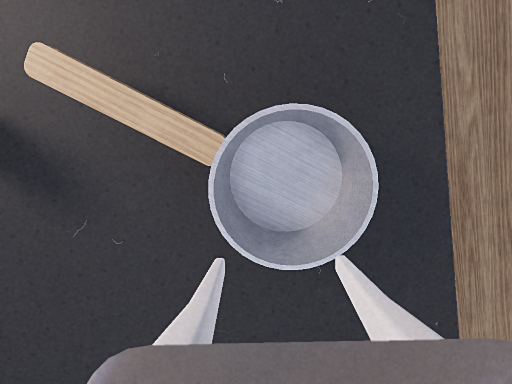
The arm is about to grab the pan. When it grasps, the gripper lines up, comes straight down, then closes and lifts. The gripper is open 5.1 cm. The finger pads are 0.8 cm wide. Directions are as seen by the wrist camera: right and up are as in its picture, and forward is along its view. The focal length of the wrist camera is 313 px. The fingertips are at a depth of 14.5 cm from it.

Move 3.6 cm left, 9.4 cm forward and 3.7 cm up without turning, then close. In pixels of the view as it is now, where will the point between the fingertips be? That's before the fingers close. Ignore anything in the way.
(223, 186)

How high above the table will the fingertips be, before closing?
2.3 cm

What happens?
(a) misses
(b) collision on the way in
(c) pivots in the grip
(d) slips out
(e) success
e
